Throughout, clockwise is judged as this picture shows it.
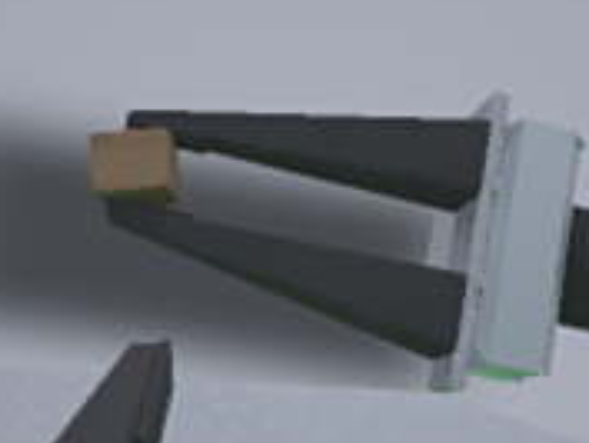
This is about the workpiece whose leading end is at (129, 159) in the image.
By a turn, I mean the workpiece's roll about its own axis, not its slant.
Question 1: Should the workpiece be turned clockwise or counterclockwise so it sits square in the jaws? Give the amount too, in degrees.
clockwise, 14°
